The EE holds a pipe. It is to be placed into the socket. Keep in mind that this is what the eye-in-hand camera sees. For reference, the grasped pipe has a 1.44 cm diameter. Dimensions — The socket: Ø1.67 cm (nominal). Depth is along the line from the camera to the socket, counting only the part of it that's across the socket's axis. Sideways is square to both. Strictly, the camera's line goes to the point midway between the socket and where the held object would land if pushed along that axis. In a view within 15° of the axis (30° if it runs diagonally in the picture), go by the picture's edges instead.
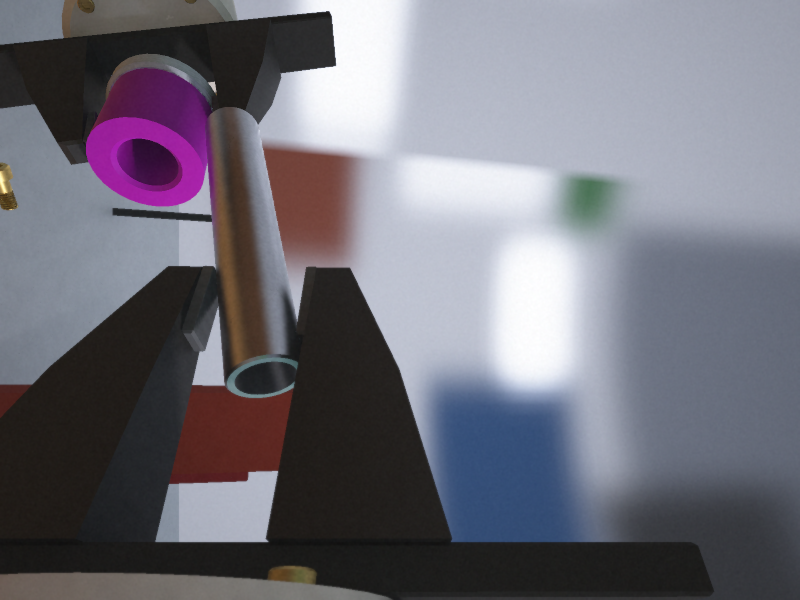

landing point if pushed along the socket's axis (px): (233, 125)
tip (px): (232, 131)
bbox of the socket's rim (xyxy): [115, 141, 177, 188]
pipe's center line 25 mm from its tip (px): (240, 186)
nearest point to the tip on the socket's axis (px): (145, 171)
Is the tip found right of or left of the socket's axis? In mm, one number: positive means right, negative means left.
19.1
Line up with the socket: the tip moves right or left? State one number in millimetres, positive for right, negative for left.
-19.1
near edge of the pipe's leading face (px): (239, 108)
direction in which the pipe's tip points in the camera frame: [-0.28, -0.76, 0.58]
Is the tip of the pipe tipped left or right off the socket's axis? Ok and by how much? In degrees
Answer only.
8° left
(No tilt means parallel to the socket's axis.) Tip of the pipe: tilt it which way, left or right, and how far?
8° to the right
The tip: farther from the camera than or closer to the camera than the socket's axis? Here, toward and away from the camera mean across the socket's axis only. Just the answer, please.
closer
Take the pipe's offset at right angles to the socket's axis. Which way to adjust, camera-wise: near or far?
Far.
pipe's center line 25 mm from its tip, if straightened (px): (223, 187)
